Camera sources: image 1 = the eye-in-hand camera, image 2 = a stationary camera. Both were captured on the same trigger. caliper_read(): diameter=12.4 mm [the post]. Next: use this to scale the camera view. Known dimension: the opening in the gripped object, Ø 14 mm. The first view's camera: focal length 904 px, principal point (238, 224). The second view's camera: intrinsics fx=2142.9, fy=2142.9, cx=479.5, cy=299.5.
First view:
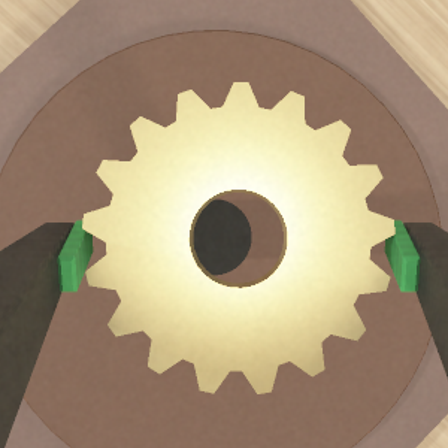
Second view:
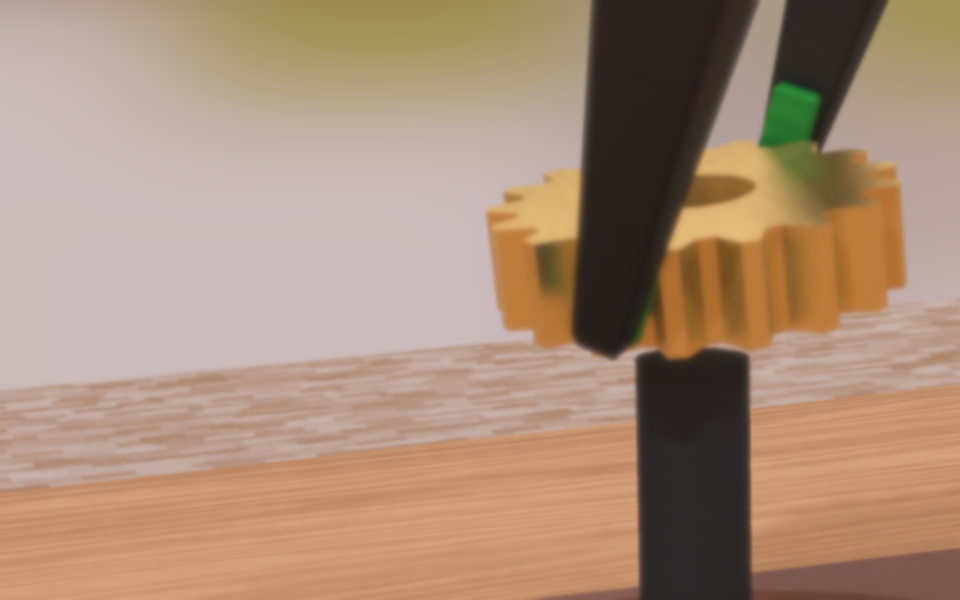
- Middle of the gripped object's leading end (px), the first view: (238, 237)
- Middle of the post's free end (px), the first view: (214, 237)
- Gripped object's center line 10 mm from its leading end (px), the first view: (238, 238)
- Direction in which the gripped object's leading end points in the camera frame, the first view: [0.00, 0.01, 1.00]
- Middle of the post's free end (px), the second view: (692, 357)
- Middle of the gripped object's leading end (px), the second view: (700, 290)
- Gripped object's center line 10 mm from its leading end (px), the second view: (691, 202)
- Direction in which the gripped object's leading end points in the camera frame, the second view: [0.12, 0.95, 0.29]
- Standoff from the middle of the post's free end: 7 mm
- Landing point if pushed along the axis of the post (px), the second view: (700, 353)
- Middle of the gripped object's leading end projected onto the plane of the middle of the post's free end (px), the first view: (231, 236)

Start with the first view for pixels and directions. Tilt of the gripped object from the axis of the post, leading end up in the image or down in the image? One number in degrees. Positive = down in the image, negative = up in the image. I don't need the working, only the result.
+1

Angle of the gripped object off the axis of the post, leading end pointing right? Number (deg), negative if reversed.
+9

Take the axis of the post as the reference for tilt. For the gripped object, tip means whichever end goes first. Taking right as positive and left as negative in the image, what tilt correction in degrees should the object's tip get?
-9°

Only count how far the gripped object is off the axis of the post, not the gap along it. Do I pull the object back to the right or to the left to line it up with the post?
left

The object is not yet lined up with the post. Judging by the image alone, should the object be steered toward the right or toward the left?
Toward the left
